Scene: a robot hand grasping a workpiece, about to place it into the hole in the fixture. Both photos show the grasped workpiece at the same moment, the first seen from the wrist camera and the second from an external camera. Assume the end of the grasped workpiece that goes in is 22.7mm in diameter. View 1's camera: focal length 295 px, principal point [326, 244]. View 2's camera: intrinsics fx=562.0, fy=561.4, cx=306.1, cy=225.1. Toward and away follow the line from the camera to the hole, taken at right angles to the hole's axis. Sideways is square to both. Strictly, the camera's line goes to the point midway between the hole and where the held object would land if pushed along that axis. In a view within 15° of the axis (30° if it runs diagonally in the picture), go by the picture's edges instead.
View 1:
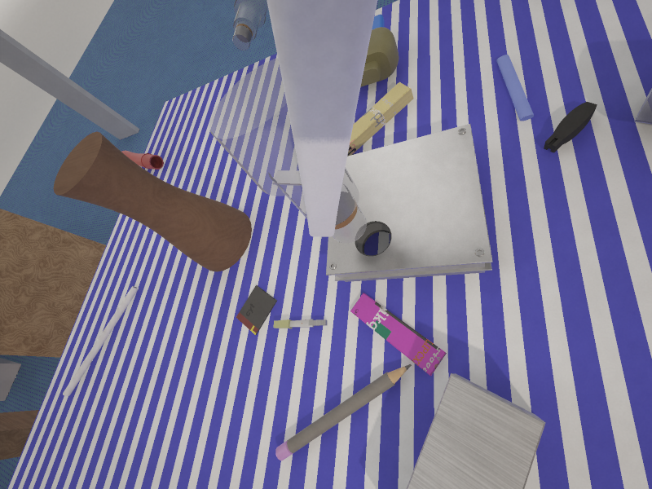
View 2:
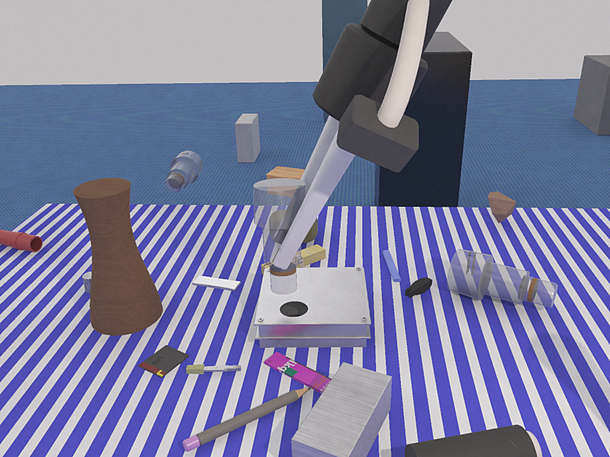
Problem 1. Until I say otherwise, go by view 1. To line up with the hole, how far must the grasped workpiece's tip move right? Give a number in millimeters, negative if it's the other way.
7

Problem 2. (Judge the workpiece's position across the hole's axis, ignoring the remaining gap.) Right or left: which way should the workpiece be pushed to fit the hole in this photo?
It should be pushed to the right.

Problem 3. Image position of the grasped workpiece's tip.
[349, 227]

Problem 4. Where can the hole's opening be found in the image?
[372, 238]

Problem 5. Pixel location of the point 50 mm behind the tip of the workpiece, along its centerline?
[310, 173]

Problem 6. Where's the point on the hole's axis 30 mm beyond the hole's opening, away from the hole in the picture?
[356, 218]

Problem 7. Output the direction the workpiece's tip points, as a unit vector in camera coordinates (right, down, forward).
[0.43, 0.47, 0.77]

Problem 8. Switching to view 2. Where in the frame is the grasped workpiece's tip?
[284, 289]

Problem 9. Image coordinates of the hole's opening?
[293, 308]

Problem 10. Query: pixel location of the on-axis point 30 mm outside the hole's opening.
[292, 279]

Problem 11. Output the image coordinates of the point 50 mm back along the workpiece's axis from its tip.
[281, 234]

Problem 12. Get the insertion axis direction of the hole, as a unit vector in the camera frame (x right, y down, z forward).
[0.03, 0.90, 0.43]

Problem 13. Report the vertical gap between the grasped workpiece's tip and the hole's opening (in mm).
21 mm

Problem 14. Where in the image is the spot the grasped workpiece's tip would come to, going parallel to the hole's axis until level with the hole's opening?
[285, 309]

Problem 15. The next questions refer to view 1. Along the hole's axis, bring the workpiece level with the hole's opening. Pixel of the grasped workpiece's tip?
[361, 240]
